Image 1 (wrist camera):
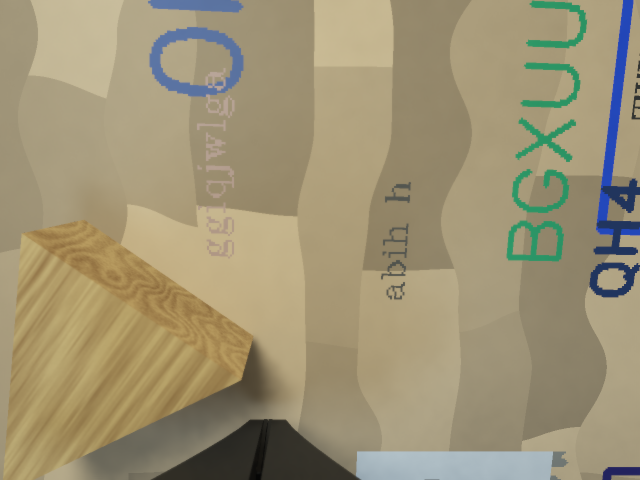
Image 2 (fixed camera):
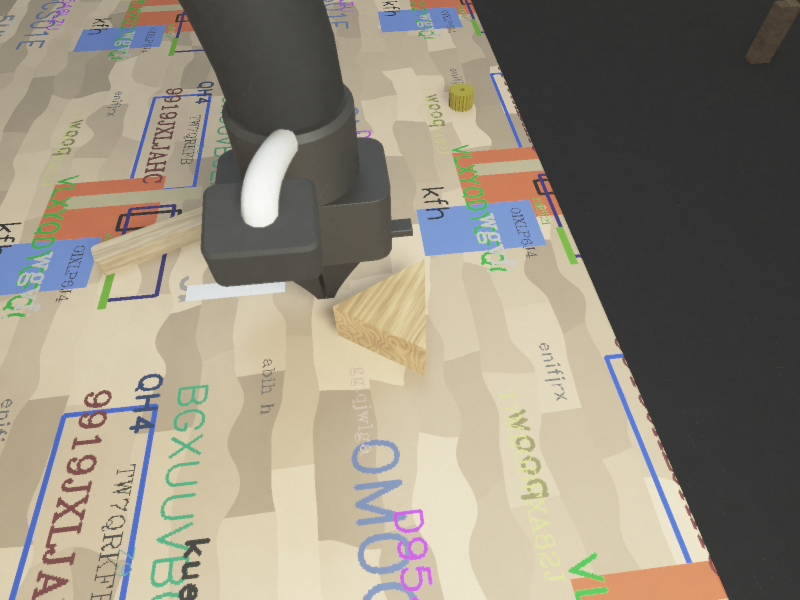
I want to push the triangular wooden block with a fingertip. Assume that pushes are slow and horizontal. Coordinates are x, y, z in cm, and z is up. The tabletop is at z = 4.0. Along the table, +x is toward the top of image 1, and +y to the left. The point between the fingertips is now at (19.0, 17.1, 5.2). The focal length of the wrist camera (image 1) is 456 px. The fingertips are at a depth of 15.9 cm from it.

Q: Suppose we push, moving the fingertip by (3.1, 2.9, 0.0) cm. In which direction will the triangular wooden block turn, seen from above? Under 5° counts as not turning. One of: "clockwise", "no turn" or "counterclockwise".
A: counterclockwise
